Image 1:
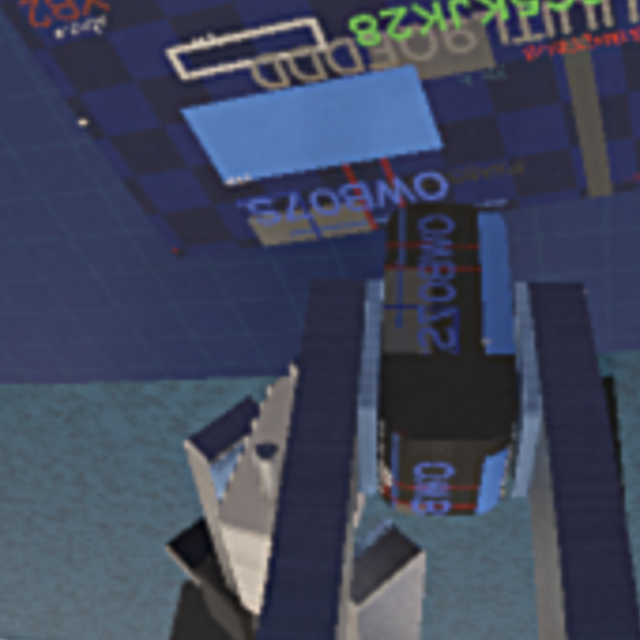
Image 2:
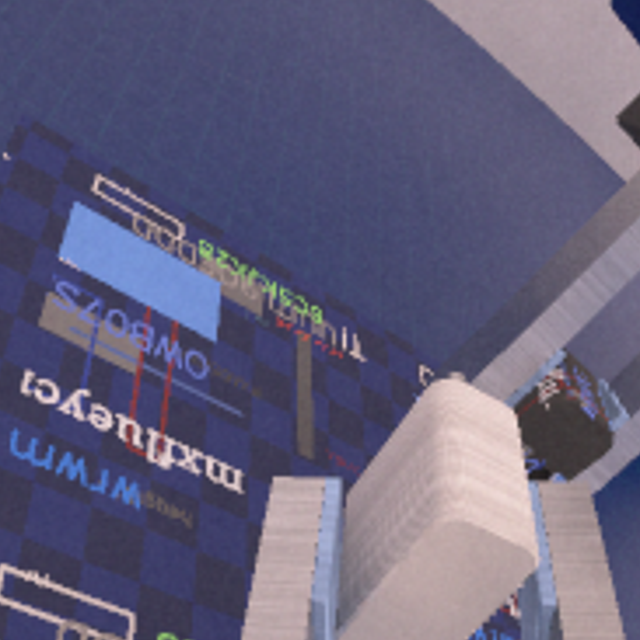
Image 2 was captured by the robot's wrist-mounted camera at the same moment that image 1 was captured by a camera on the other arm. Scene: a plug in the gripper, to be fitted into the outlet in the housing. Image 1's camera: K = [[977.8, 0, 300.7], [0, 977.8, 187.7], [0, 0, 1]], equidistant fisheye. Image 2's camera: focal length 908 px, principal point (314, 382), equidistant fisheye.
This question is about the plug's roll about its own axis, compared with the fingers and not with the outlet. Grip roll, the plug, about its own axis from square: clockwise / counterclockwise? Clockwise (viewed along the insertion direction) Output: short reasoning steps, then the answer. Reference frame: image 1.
Across its tip, its midline runs from (272, 402) to (296, 408)
Square in the fingers, that would run from (276, 398) to (292, 412)
So it's rolled about 30° clockwise
Answer: clockwise
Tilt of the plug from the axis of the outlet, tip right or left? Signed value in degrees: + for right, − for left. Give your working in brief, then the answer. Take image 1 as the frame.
Tip at (284, 405)
10 mm back along its center line: (289, 438)
If it were straight, that would be at (288, 438)
The difference has a component of 0.5 px right
At about 5.69 px/mm, that's 0.5 / 5.69 = 0.1 mm
Its tail end leans asin(0.1 / 10) = 1° that way, so its tip points left
Answer: -1
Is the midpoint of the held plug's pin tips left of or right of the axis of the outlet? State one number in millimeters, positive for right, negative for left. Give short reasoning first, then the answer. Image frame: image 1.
Tip at (284, 405), outlet at (462, 372)
Gap along the axis ≈ 3.4 mm
Pushed straight in, it lands at (282, 393)
Its miss has a component of 179.9 px left
Scale that way ≈ 6.05 px/mm
Offset = 179.9 / 6.05 = 29.7 mm
Answer: -29.7
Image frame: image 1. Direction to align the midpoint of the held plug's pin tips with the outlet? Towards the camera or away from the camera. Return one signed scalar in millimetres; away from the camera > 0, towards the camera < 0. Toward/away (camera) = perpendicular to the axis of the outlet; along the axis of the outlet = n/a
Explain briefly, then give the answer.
Image 1: tip at (284, 405), outlet at (462, 372)
Image 2: tip at (427, 415), outlet at (505, 502)
Let g be the gap along the axis, d the offset away from image 1's camera, and s the offset to the right in image 1
s ≈ -29.7 mm
In image 1 it looks 8.6 mm out along the axis: 0.61 g - 0.78 d - 0.12 s = 8.6
In image 2 it looks -18.8 mm out along the axis: 0.64 g + 0.42 d + 0.65 s = -18.8
Solving: g = 3.3 mm, d = -3.9 mm
Answer: +3.9
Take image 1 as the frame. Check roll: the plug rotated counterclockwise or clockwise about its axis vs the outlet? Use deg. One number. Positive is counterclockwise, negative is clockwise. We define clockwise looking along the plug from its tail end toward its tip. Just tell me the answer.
+13
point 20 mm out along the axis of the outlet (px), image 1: (455, 438)
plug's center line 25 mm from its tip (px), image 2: (430, 496)
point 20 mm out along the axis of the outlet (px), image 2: (513, 566)
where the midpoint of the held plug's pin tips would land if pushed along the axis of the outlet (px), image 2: (427, 406)
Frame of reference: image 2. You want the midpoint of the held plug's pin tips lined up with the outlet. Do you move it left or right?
right
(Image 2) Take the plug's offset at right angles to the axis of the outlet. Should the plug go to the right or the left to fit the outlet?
It should go to the right.
